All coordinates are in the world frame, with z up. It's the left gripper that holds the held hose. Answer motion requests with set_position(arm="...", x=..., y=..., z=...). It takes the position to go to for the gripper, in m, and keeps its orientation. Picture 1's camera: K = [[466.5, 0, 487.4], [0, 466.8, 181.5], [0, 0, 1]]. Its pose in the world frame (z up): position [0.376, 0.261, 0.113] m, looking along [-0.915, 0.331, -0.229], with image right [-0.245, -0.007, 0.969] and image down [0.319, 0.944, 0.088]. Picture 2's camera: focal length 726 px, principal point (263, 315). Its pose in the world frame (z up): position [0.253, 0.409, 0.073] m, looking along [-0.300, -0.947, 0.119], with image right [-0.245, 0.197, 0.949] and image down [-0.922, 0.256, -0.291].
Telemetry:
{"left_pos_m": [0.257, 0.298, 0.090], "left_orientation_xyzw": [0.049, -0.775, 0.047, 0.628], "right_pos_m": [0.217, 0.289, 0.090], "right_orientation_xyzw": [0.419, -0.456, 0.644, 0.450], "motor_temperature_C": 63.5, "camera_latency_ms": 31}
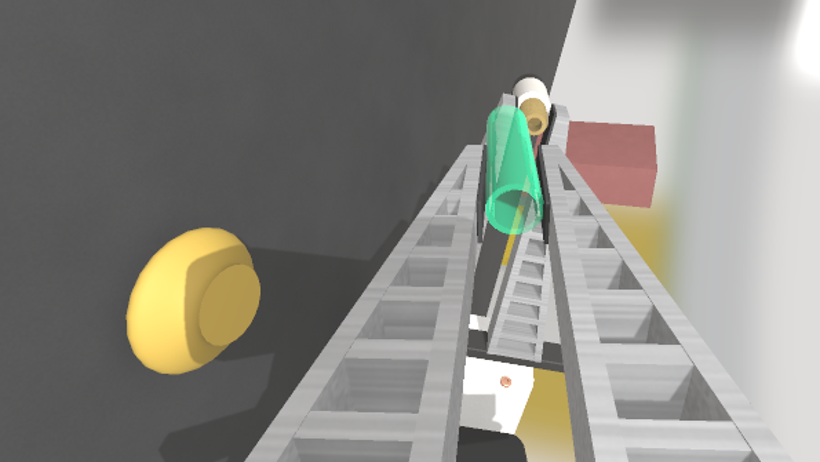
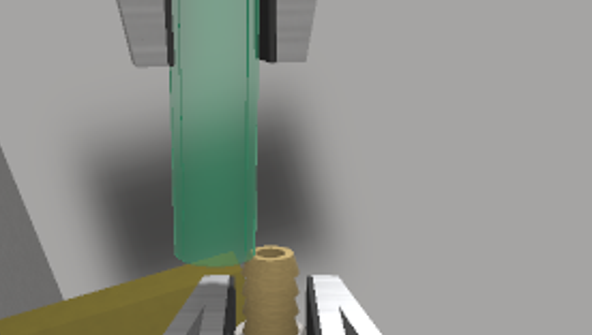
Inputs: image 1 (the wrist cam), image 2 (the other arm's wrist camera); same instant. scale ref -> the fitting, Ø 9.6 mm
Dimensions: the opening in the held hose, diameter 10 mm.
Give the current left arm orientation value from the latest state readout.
[0.049, -0.775, 0.047, 0.628]
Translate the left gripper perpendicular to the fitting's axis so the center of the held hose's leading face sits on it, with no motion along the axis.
set_position(arm="left", x=0.255, y=0.298, z=0.099)
